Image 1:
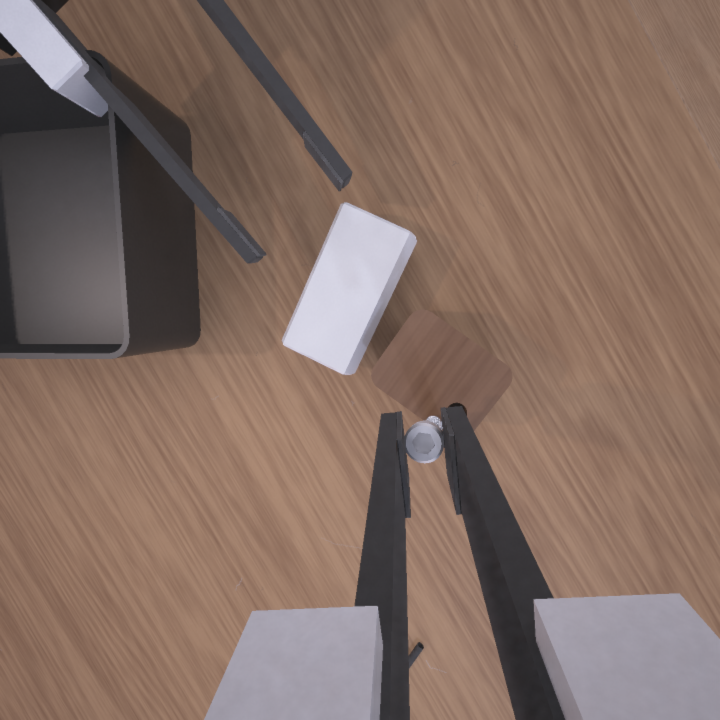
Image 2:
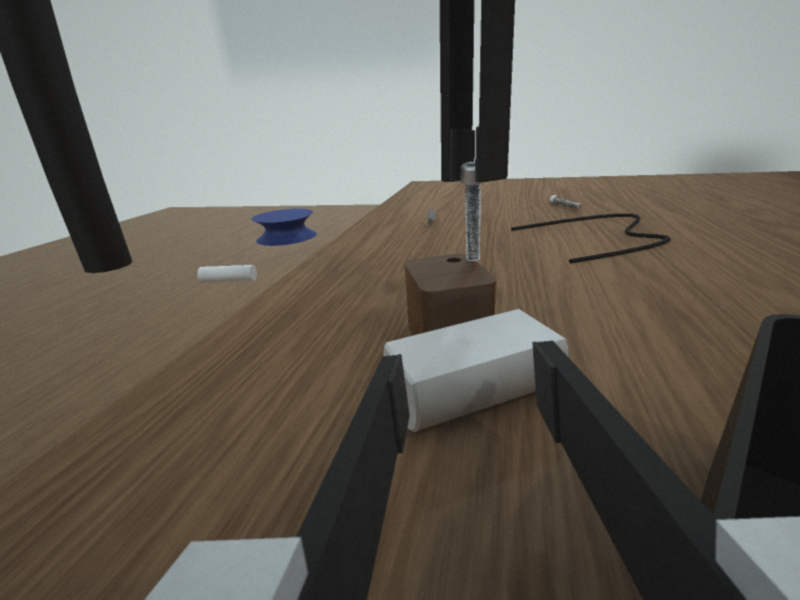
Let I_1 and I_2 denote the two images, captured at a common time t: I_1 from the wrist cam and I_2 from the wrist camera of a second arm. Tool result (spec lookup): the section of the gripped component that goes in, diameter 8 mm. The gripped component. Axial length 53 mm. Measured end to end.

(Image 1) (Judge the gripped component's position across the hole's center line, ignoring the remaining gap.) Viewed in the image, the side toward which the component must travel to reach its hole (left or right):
Right
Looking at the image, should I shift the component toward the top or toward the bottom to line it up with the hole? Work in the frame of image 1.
Shift it toward the top of the image.
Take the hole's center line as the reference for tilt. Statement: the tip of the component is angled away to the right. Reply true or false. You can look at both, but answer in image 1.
true
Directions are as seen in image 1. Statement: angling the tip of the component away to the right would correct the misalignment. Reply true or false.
false
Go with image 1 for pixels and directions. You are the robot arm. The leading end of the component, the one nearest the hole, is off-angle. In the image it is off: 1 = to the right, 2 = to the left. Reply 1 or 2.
1
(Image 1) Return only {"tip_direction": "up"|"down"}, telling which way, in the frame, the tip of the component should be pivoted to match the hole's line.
{"tip_direction": "up"}
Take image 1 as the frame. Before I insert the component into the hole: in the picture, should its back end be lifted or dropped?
Dropped
